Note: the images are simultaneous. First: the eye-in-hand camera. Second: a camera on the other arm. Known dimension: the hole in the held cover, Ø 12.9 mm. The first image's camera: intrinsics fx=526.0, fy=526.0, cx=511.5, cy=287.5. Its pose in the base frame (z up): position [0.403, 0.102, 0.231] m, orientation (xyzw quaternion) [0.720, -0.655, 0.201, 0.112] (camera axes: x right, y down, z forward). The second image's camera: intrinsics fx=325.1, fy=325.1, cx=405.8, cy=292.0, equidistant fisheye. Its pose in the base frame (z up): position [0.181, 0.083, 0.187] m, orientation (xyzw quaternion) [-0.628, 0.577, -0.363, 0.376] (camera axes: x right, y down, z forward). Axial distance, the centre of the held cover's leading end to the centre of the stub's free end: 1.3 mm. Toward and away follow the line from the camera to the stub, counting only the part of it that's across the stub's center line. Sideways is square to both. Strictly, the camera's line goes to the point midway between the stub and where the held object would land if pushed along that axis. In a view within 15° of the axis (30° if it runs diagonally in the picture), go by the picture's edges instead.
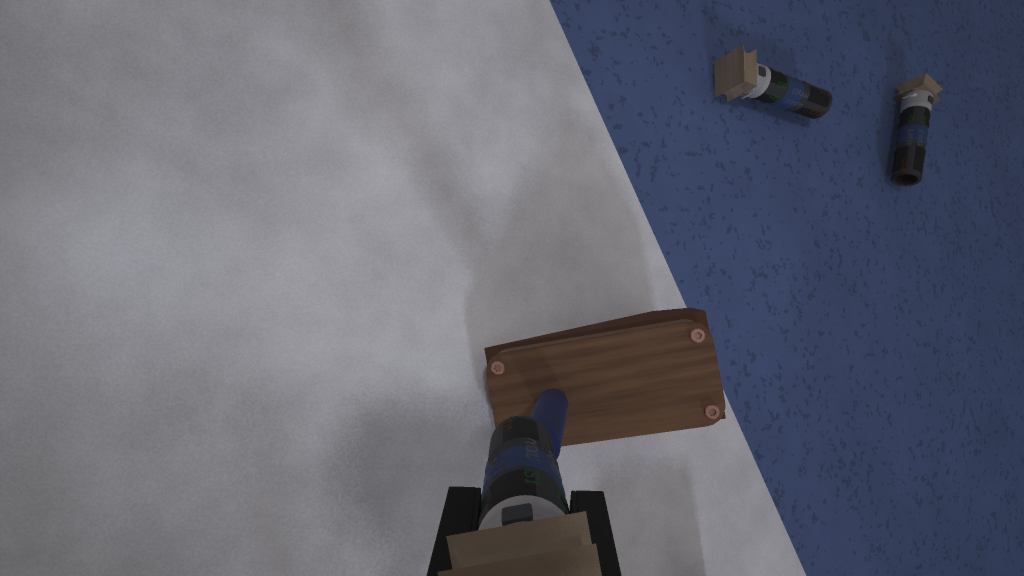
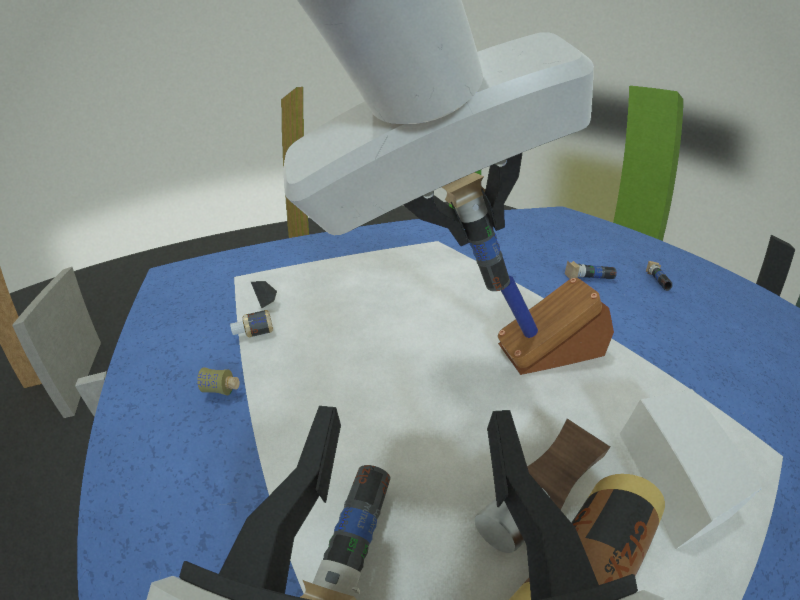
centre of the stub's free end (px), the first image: [539, 446]
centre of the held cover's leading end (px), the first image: [520, 445]
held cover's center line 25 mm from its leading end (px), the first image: [522, 480]
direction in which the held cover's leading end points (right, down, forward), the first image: [0.00, -0.02, 1.00]
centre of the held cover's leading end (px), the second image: [498, 283]
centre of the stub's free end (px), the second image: [505, 281]
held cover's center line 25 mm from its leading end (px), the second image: [487, 253]
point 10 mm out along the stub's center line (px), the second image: [499, 270]
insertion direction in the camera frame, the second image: [0.54, 0.69, 0.48]
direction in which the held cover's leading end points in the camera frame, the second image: [0.41, 0.74, 0.53]
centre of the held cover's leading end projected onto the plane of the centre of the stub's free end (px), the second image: [498, 284]
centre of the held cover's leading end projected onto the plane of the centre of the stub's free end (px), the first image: [521, 444]
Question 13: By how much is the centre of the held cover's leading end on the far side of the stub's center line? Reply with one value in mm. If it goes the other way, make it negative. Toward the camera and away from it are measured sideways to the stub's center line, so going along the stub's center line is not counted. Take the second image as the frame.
+0.4
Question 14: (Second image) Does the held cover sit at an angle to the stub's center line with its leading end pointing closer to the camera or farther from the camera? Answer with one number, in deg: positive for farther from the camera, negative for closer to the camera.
+1
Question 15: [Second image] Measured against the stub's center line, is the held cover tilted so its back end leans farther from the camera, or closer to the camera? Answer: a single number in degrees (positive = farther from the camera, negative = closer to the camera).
-1
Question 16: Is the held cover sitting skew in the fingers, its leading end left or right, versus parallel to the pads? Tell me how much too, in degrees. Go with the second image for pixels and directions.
2 deg left
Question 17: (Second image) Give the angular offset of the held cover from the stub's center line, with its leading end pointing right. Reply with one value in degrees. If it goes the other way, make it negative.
-8
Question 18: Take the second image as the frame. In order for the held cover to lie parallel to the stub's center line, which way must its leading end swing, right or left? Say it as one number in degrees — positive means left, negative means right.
-8
